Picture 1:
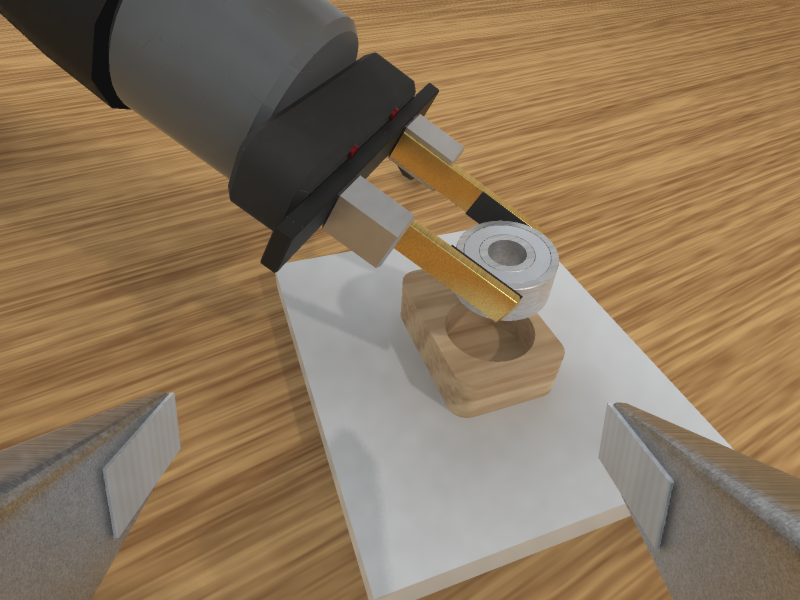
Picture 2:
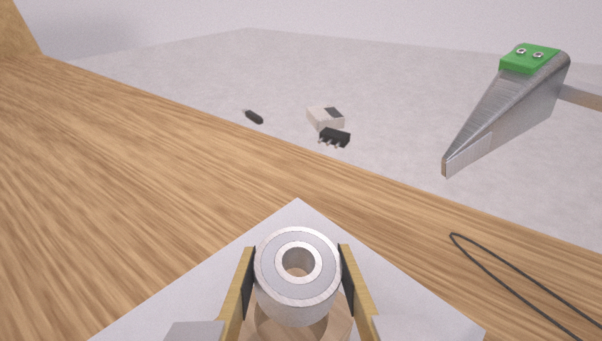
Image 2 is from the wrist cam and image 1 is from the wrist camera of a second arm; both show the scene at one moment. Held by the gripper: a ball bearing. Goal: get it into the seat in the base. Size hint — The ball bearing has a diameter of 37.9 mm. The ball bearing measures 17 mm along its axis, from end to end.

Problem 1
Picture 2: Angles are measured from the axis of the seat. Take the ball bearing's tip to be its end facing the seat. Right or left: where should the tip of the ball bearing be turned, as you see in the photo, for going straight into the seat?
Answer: right

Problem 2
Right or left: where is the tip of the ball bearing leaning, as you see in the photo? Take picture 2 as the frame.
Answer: left

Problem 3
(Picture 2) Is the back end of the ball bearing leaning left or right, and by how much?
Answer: Right, 5°

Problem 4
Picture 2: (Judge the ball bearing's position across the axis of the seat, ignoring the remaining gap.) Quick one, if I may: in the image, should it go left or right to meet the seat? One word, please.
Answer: left

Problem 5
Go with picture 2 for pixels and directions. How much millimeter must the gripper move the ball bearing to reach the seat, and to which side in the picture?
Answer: 3 mm to the left

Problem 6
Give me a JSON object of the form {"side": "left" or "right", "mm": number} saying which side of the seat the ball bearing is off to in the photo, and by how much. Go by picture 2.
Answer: {"side": "right", "mm": 3}
